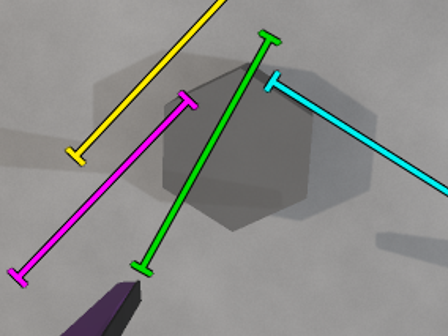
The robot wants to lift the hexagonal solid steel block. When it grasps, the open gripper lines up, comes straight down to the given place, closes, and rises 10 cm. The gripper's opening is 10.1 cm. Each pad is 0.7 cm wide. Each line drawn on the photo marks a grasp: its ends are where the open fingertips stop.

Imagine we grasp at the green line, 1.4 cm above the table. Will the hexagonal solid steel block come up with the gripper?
Yes.
